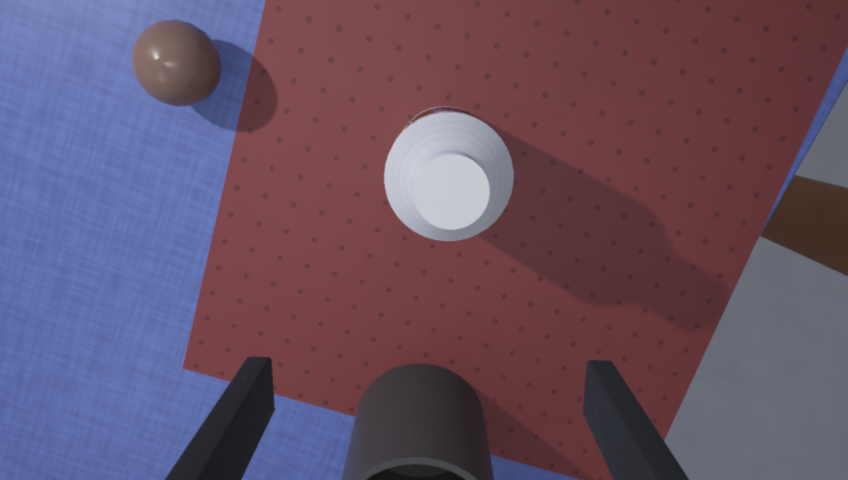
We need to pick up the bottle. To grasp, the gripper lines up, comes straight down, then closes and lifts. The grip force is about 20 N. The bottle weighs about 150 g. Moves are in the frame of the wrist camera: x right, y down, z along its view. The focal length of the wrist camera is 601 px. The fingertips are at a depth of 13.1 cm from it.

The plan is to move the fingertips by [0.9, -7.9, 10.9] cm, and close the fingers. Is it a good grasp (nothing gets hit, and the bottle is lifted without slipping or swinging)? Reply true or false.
false

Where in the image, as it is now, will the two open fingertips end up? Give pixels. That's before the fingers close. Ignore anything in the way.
[364, 120] and [532, 121]
